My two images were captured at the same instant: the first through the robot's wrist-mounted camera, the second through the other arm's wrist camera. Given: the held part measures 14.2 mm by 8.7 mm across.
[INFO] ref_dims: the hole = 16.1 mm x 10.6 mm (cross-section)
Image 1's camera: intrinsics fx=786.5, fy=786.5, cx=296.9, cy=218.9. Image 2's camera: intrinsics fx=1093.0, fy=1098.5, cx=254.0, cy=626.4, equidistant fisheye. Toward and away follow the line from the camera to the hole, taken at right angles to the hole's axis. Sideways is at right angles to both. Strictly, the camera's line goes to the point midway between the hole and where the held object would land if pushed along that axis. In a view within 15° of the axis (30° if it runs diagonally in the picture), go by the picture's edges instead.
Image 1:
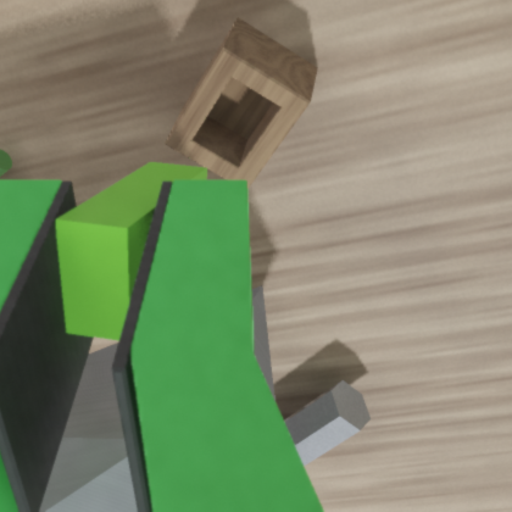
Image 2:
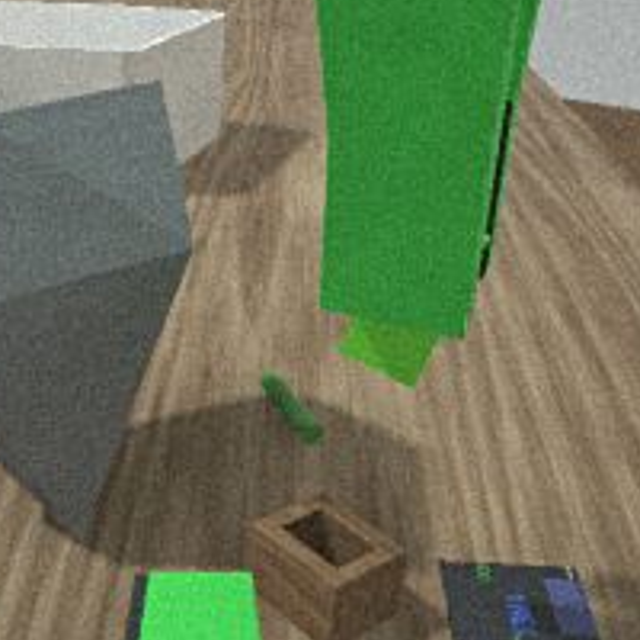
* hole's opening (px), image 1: (235, 124)
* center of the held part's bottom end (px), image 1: (178, 211)
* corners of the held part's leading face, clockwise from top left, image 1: (150, 161), (207, 167), (206, 259), (151, 252)
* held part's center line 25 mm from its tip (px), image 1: (103, 274)
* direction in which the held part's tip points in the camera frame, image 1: [0.22, -0.31, 0.93]
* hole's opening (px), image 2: (329, 536)
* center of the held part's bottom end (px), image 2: (380, 362)
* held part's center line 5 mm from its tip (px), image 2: (392, 337)
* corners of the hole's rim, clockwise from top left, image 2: (280, 525), (321, 507), (378, 548), (337, 568)
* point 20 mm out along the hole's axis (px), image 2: (339, 446)
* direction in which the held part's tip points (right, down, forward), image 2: [-0.35, 0.72, 0.60]
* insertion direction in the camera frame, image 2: [-0.05, 0.76, 0.65]
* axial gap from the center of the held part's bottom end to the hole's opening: 37.3 mm
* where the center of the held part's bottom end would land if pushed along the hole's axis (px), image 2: (357, 538)
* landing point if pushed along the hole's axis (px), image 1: (224, 99)

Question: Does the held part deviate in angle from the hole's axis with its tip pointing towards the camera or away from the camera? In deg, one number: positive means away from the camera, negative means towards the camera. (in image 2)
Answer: -4

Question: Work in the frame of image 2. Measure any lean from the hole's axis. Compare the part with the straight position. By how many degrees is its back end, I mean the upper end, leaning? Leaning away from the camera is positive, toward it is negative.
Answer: +4°

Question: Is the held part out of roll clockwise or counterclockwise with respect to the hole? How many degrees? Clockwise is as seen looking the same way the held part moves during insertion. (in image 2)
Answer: counterclockwise, 32 deg

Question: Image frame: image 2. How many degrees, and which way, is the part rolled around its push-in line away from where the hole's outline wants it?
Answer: 32° counterclockwise.
